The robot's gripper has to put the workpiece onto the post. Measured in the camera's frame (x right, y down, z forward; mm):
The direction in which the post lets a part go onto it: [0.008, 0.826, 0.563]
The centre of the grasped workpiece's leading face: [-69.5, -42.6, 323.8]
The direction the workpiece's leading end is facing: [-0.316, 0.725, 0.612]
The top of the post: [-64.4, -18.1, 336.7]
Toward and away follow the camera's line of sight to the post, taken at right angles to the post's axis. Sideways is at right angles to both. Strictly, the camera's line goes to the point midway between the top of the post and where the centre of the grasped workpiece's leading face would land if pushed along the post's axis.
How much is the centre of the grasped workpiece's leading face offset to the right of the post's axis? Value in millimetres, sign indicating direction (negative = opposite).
-4.1
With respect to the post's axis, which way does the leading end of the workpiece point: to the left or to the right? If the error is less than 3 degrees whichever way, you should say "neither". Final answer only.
Left
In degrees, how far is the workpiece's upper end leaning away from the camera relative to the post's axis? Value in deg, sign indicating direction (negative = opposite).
-10
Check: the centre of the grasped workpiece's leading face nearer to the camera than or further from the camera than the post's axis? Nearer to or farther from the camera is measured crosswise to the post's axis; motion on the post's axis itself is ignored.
Further
